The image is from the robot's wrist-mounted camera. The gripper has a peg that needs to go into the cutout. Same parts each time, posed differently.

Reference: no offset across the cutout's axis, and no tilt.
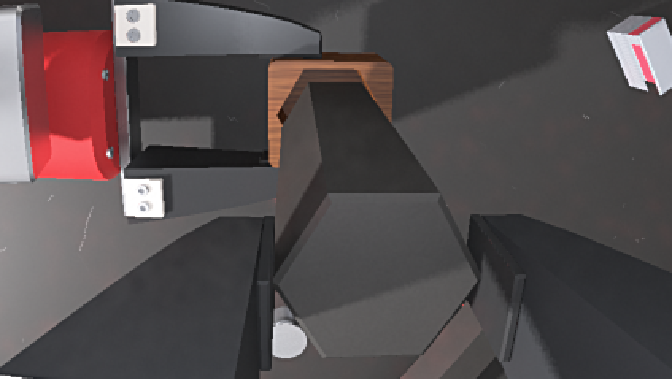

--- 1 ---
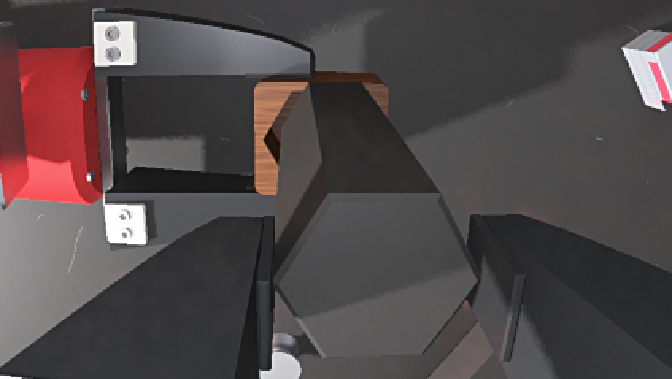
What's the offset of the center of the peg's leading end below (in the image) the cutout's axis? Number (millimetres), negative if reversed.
-6.0
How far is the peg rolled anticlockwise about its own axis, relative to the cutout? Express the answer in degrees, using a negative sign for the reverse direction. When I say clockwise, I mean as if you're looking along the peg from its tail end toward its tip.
0.0
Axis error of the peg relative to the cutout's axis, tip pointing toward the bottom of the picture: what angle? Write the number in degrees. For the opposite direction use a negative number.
-0.6
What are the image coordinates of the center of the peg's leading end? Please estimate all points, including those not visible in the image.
(334, 126)
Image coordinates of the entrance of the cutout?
(320, 140)

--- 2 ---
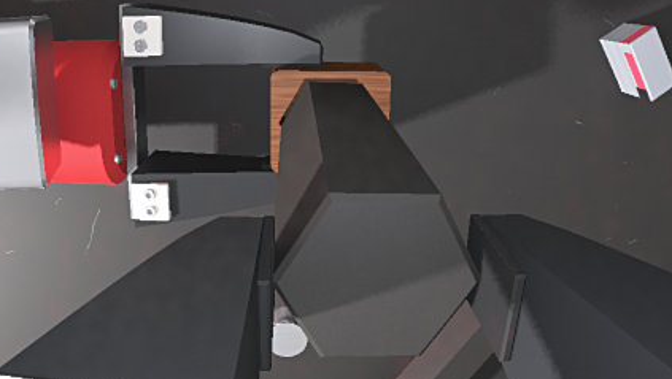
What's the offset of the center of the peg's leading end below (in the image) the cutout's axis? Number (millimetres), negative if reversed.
-5.2
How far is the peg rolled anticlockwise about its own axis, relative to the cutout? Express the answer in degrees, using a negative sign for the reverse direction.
-1.0
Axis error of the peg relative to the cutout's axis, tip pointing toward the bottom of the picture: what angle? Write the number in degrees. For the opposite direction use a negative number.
0.0
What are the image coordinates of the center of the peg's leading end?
(333, 126)
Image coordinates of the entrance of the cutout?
(330, 123)
